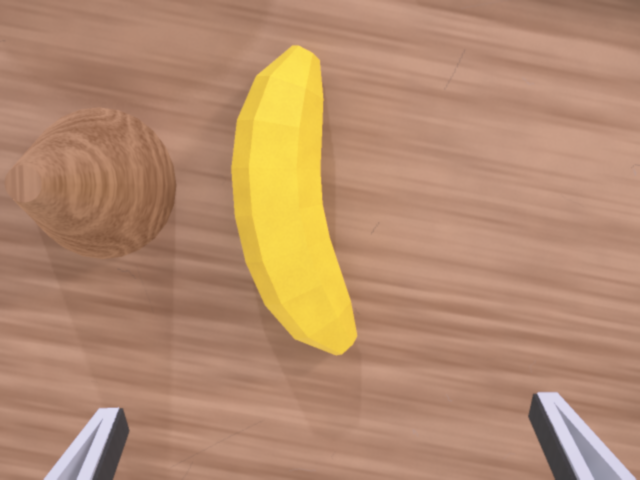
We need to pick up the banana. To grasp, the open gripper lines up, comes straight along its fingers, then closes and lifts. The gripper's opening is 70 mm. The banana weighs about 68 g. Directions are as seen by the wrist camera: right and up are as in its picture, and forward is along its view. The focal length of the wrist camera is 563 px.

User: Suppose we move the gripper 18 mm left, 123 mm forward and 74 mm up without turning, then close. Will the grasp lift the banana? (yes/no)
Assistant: yes

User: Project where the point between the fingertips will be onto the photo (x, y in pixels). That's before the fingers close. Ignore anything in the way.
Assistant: [278, 128]

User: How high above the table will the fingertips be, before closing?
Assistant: 10 mm
